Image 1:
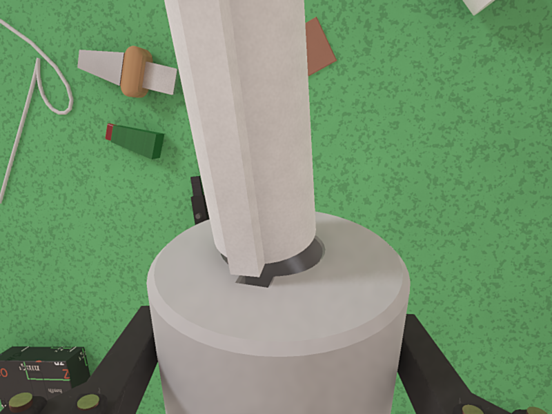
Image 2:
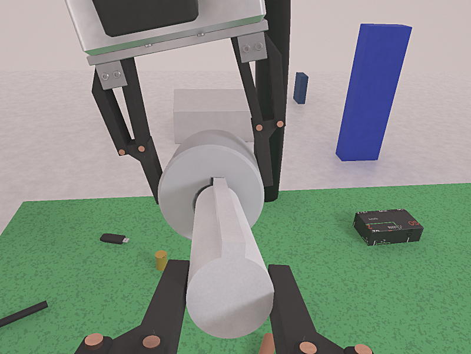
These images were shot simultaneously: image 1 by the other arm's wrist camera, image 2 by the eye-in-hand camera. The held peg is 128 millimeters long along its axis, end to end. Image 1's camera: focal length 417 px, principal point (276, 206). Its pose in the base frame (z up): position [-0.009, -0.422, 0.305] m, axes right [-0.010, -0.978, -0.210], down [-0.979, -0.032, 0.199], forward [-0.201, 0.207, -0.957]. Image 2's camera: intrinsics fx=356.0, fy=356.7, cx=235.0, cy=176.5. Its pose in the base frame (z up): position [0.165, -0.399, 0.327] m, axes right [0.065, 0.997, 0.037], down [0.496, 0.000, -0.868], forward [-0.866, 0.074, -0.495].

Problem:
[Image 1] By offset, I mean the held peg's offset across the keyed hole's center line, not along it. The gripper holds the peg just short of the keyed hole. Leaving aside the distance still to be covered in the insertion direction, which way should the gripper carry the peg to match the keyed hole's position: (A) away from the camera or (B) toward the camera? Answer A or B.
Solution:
A

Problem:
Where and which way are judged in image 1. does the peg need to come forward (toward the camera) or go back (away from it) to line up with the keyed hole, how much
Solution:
back, 1 mm

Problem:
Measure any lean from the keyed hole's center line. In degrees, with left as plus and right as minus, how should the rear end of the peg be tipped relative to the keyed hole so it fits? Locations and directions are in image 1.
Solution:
-5°

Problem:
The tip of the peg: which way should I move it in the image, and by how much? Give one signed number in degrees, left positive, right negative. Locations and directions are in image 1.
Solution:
5°

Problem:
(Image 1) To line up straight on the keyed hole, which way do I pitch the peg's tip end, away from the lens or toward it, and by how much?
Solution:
Toward the lens, 7°

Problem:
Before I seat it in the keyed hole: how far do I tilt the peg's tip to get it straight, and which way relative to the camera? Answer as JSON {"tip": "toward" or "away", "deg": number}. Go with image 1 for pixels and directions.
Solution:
{"tip": "toward", "deg": 7}
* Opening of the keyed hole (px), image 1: (272, 247)
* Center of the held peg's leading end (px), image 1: (264, 231)
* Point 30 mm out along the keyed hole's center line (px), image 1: (272, 155)
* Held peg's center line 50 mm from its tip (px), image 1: (243, 64)
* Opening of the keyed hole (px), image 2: (215, 205)
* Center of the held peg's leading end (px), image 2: (217, 206)
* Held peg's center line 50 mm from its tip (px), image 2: (220, 228)
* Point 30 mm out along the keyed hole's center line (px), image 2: (213, 223)
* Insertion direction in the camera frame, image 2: [-0.02, -0.30, 0.95]
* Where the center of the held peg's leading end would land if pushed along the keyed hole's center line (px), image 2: (218, 203)
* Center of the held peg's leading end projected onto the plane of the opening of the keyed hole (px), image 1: (265, 249)
